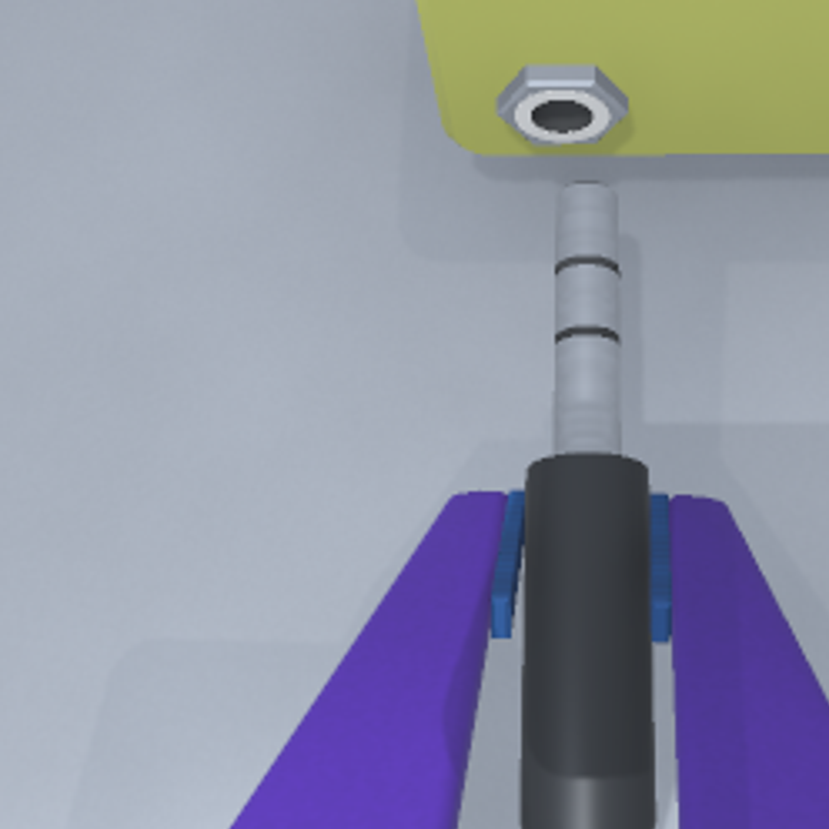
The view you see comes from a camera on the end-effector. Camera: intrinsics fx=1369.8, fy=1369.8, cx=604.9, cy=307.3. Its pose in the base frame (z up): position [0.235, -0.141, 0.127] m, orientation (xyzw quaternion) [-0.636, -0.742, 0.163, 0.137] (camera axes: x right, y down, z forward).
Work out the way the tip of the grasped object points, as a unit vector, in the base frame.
[-0.99, -0.16, 0.00]
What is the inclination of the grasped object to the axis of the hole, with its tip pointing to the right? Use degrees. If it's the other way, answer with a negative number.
0
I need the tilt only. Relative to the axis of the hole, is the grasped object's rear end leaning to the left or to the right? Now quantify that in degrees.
0°
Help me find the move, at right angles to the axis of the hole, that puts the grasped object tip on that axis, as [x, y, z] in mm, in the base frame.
[0.4, -2.5, 0.3]
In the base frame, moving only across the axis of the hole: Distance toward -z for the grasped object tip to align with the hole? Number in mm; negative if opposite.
-0.3
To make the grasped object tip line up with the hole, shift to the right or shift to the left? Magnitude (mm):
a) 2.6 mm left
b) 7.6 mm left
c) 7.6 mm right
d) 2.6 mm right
a
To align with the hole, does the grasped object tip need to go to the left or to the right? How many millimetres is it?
Left, 2.6 mm
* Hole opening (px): (562, 116)
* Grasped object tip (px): (586, 190)
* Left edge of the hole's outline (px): (530, 116)
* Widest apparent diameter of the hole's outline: 62 px
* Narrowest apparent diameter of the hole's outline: 34 px
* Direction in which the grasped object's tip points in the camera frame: [-0.01, -0.91, 0.42]
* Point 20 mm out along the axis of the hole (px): (560, 289)
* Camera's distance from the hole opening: 14.5 cm
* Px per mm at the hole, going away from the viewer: 5.2
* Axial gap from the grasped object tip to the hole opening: 8.7 mm
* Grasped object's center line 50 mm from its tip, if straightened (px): (587, 692)
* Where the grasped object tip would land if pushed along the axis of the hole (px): (586, 118)
